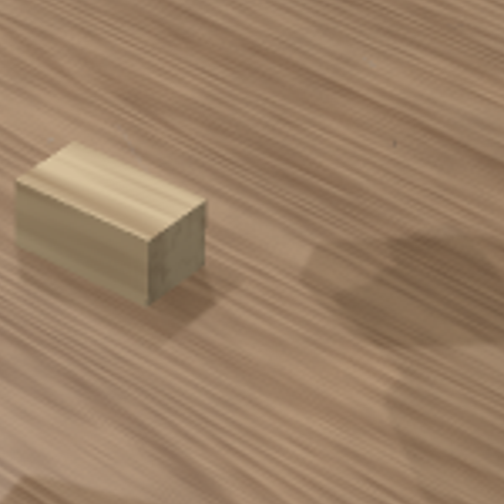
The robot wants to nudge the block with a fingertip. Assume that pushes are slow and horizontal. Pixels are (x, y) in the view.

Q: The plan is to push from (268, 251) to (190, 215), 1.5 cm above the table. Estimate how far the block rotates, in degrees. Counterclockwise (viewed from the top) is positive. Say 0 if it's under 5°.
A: 11
